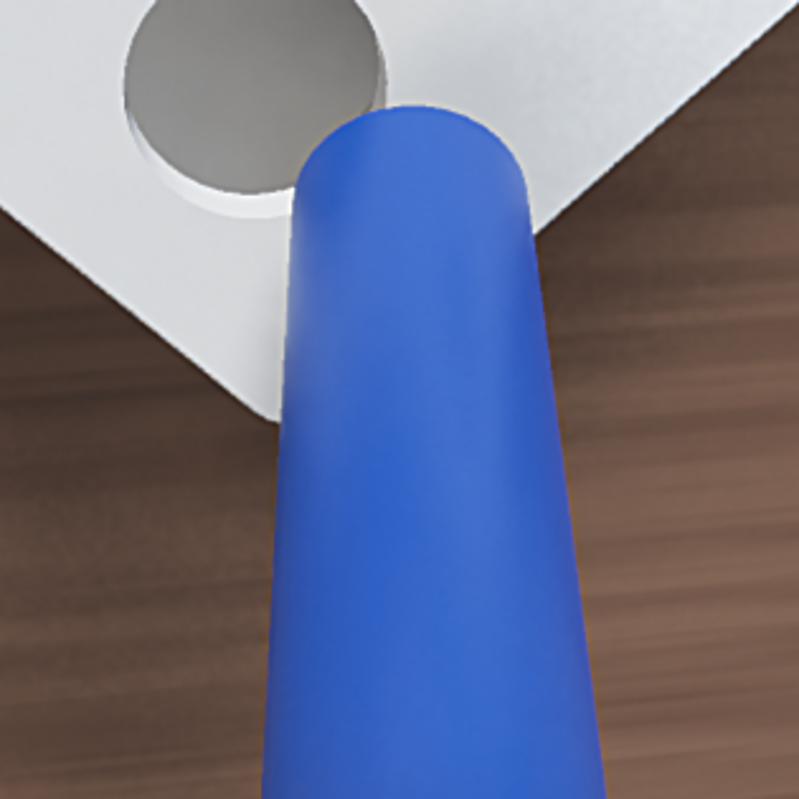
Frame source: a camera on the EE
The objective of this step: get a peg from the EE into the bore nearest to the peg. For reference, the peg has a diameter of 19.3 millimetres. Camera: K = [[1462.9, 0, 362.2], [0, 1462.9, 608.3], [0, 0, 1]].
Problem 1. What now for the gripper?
Swing the peg's back end 10 degrees to the right and 7 degrees toward the viewer, pivoting on its tip. Shift the peg 9.1 mm to the left and 10.0 mm toward the viewer. Then push it straight in.
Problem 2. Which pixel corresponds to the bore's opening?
[256, 94]
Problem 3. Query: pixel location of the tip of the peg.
[410, 213]
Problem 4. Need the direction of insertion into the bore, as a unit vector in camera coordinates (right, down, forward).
[-0.14, -0.64, 0.76]
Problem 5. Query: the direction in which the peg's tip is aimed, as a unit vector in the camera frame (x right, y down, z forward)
[0.00, -0.76, 0.65]
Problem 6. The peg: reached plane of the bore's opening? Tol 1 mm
no
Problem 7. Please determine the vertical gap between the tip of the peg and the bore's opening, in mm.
8.4 mm
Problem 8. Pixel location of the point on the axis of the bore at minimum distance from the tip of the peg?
[265, 134]
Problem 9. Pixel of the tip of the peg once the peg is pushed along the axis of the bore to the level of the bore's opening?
[394, 170]
